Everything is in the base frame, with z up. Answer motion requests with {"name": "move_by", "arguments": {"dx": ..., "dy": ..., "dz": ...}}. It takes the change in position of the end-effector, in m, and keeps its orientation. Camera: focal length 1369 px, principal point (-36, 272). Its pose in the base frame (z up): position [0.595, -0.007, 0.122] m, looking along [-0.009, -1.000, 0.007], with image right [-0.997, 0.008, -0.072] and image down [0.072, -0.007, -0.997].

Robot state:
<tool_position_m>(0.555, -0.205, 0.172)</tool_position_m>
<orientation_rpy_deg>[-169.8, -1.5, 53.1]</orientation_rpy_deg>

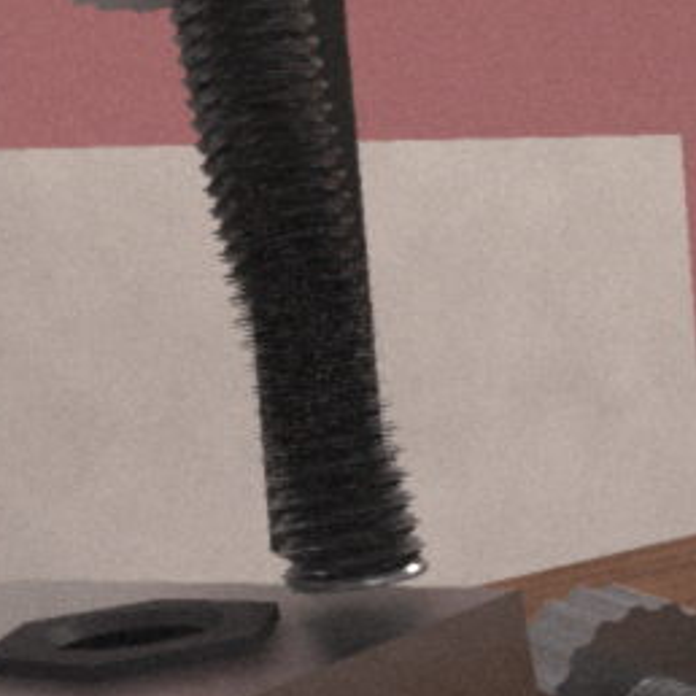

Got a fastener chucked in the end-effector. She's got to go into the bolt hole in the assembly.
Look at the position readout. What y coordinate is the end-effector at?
-0.205 m
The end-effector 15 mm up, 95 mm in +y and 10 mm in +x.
{"name": "move_by", "arguments": {"dx": 0.010, "dy": 0.095, "dz": 0.015}}
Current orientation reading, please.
[-169.8, -1.5, 53.1]
